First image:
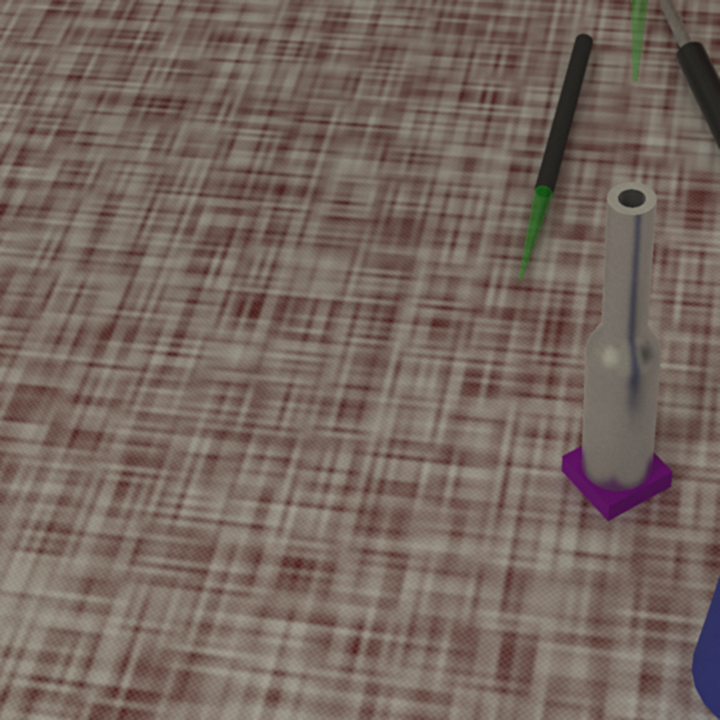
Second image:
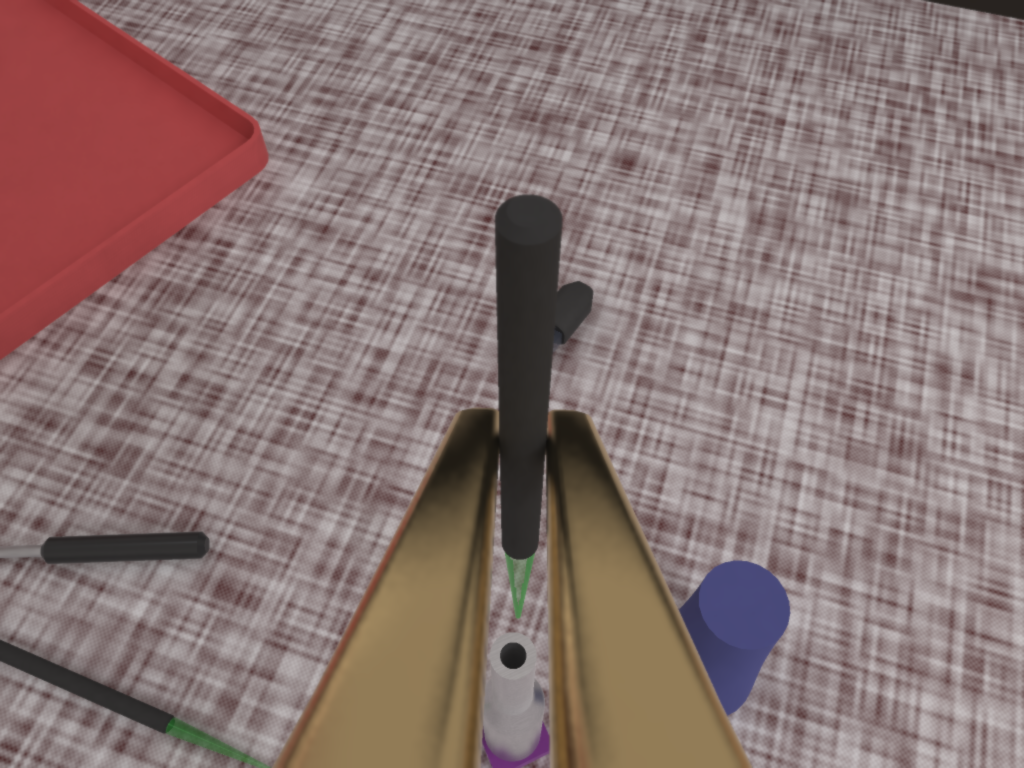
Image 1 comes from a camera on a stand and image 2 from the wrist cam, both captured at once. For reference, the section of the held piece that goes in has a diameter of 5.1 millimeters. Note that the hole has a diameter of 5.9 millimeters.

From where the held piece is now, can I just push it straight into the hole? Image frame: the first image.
No. Shift the held piece 0.7 mm right and 1.1 mm away from the camera. Then push it straight in.
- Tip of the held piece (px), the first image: (635,80)
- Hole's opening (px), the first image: (631,198)
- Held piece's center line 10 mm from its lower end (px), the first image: (637,38)
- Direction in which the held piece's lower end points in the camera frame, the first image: [0.07, 0.68, 0.73]
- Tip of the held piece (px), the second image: (518,616)
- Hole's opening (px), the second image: (513,655)
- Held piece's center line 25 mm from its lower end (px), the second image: (519,570)
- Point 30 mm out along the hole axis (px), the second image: (513,614)
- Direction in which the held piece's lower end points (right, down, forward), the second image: [-0.01, 0.53, 0.85]
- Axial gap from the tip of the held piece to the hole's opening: 32.0 mm
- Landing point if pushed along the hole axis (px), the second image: (517,659)
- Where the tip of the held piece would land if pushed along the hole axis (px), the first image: (628,201)
